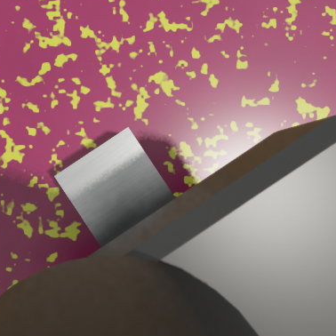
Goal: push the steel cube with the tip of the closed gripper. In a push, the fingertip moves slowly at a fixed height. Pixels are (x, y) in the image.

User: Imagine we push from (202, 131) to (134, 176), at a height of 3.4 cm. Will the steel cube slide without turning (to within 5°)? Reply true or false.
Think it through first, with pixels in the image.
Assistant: In the image, it goes mostly left.
The center of mass is at (118, 186).
The push's line passes through the center of mass.
Pushing left, through the center of mass, slides it with almost no turn.
Answer: true
